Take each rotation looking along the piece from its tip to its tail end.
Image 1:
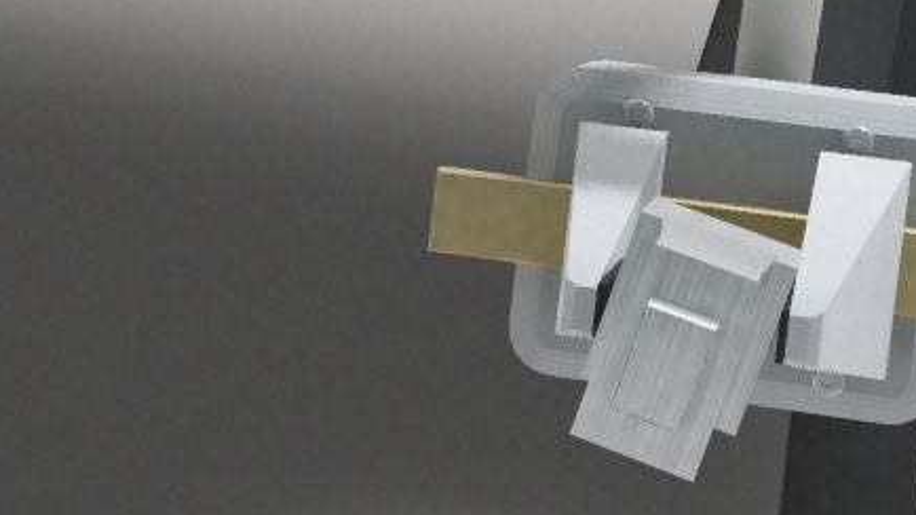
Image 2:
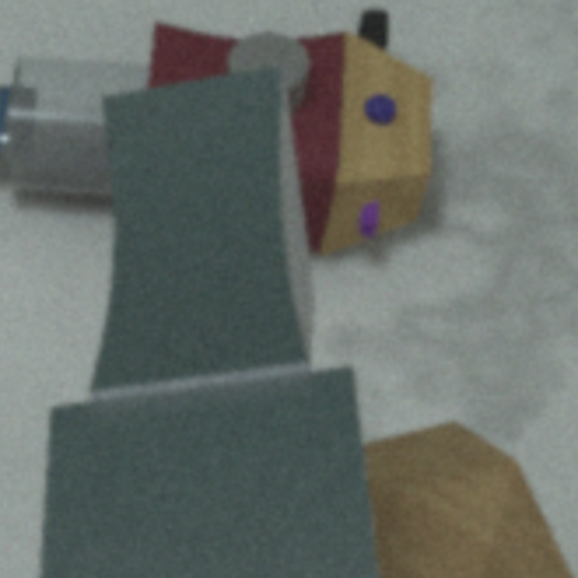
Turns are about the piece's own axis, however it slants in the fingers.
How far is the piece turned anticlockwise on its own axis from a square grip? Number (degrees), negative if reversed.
-13
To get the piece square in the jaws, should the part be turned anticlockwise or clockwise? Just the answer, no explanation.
Anticlockwise
